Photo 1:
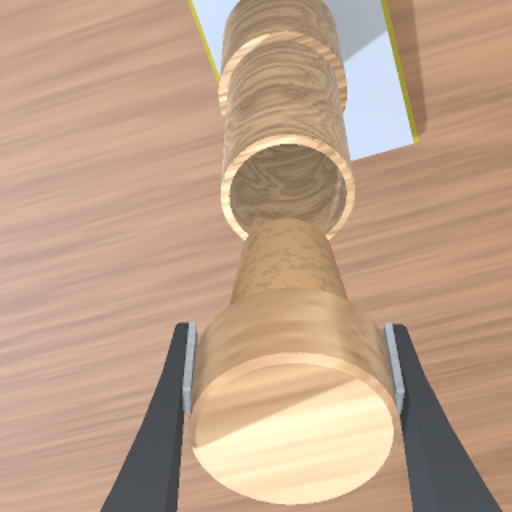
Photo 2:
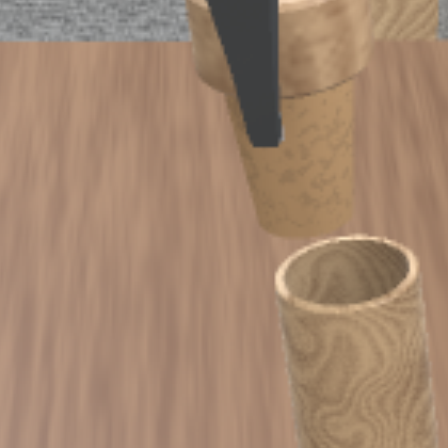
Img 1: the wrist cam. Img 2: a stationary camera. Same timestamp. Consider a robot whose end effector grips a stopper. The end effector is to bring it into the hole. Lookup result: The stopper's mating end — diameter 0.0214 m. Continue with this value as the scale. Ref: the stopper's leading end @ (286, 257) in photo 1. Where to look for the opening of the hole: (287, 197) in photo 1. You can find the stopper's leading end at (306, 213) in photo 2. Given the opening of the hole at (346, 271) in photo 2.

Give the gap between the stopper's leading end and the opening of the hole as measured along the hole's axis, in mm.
11.2 mm

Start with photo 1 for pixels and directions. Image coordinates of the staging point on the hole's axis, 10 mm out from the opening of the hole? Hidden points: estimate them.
(289, 225)

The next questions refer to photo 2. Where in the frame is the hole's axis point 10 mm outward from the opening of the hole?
(340, 222)

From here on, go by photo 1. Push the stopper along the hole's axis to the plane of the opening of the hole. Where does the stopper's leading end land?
(285, 225)

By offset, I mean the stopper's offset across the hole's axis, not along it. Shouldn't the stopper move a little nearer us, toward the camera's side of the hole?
Yes

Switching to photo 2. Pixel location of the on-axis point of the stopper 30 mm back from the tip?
(285, 57)

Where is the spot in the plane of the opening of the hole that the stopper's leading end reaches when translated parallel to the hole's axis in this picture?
(313, 269)

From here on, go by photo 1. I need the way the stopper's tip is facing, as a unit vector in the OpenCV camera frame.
[0.02, -0.62, 0.78]

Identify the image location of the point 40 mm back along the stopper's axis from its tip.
(292, 408)

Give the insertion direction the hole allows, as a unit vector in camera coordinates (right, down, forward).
[0.02, -0.62, 0.78]
